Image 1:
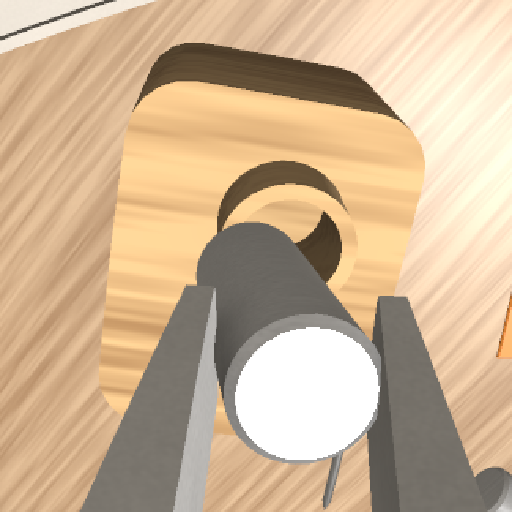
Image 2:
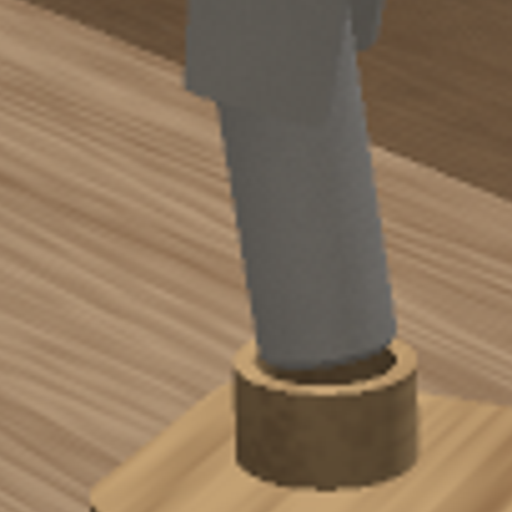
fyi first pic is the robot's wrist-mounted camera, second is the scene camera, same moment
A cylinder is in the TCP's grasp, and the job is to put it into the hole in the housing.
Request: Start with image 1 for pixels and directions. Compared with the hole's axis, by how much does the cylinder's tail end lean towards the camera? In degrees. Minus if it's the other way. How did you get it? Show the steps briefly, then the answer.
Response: If it were straight, the cylinder would be seen about 25° from end-on
It's seen about 17° from end-on
Its tail end leans 25 - 17 = 8° towards the camera, so its tip points away from the camera
Answer: 8

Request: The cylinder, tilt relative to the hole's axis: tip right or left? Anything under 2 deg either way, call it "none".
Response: Left

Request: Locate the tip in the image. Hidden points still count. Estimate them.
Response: [249, 273]

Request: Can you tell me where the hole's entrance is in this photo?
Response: [288, 250]

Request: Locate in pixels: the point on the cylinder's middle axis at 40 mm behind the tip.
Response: [294, 368]

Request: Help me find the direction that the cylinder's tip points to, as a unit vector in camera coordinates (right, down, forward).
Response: [-0.26, -0.15, 0.95]

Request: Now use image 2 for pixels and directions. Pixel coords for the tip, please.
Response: [329, 351]

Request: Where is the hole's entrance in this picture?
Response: [325, 359]

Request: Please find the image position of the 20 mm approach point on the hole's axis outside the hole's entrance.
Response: [323, 202]

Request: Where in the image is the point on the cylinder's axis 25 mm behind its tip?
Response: [296, 146]

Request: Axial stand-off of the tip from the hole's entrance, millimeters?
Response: 3.7 mm

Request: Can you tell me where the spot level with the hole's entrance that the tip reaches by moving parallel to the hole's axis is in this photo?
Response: [329, 380]

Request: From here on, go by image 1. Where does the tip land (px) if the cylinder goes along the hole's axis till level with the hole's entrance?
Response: [248, 263]

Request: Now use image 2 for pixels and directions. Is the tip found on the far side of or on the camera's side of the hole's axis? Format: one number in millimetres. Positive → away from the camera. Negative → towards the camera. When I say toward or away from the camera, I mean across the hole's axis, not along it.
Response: -6.9

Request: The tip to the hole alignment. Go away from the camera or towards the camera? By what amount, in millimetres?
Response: Away, 6.9 mm
